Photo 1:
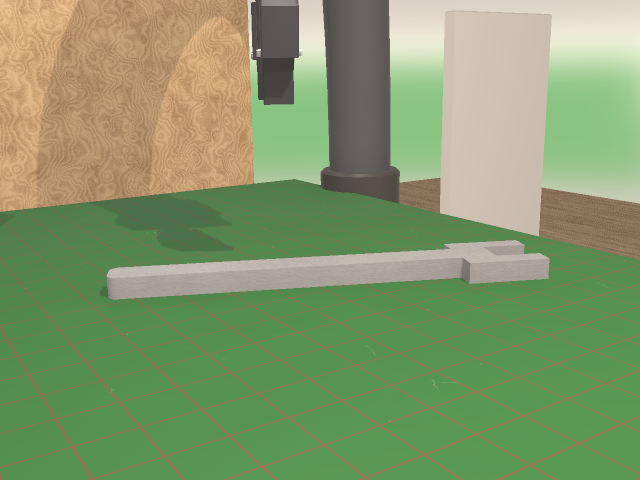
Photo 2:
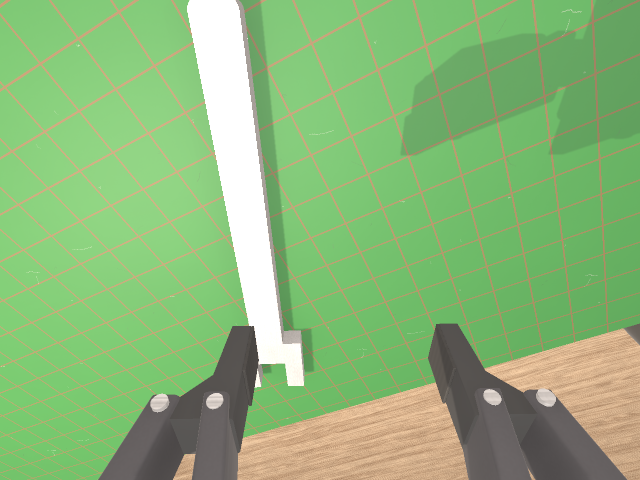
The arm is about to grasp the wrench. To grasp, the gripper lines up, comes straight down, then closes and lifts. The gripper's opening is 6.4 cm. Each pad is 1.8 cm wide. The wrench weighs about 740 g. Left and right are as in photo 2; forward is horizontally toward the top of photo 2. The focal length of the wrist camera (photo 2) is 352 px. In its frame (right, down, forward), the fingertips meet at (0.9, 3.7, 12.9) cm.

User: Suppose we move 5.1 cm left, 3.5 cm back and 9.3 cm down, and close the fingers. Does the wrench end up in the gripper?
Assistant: No.

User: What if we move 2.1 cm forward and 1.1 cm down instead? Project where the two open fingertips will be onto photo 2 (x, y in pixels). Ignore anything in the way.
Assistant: (255, 278) and (432, 276)

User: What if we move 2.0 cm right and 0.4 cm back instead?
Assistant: (312, 350) and (484, 348)
